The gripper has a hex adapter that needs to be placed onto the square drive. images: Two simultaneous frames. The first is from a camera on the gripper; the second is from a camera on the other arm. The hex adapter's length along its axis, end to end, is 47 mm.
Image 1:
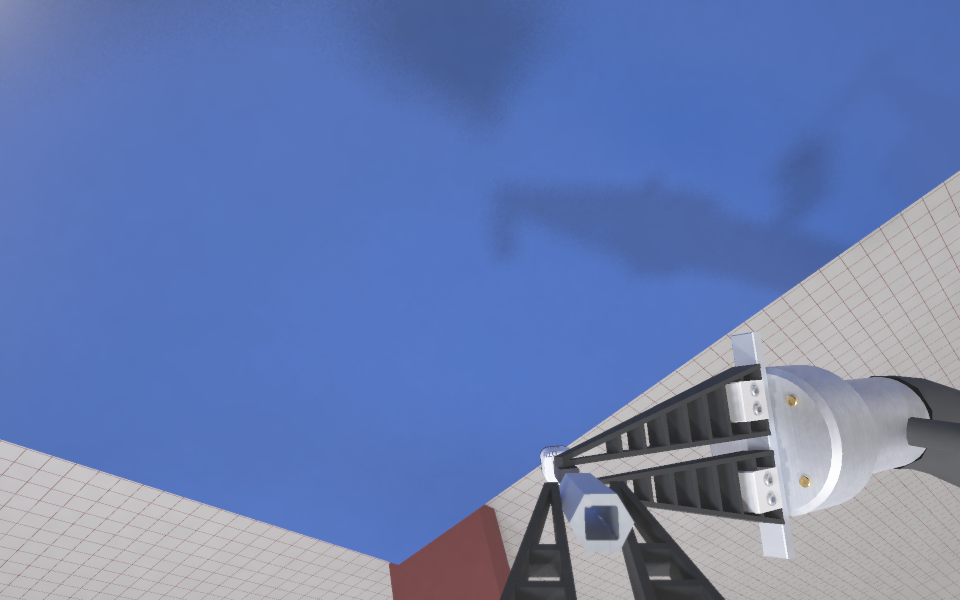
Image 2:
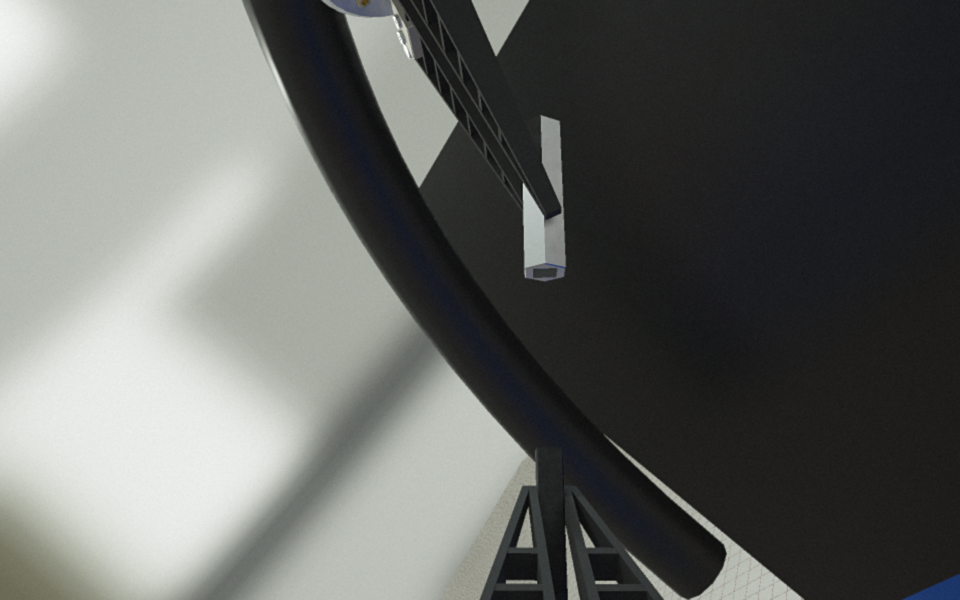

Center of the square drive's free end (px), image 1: (570, 478)
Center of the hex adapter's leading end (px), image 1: (578, 494)
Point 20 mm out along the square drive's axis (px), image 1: (576, 484)
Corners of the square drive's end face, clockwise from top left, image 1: (560, 469), (579, 467), (581, 487), (562, 488)
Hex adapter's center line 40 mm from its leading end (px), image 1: (597, 517)
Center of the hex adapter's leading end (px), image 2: (544, 273)
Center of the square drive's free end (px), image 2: (548, 449)
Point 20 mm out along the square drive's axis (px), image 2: (546, 371)
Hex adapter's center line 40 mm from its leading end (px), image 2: (541, 148)
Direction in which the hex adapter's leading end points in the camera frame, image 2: [0.00, 0.94, -0.35]
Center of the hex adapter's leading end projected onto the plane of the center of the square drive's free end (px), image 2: (550, 450)
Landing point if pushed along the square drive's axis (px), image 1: (564, 476)
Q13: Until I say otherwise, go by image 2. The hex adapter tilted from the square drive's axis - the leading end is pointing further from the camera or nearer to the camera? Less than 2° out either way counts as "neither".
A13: neither
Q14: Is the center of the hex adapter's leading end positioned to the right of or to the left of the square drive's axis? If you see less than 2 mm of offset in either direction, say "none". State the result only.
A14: none
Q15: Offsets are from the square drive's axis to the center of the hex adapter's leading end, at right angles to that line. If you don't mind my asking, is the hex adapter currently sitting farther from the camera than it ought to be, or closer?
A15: farther
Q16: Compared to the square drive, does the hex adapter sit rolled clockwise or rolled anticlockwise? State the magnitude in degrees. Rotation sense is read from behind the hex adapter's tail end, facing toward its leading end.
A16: Clockwise, 4°
